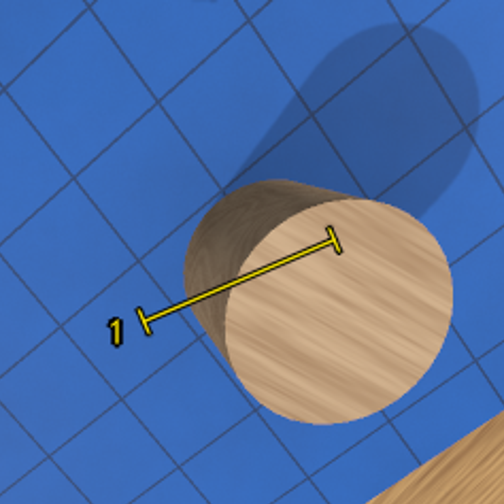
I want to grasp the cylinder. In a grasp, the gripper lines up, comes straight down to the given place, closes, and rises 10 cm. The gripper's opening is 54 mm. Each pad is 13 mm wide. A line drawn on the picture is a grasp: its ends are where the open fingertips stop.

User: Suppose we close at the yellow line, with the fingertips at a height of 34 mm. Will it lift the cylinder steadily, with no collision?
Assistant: No
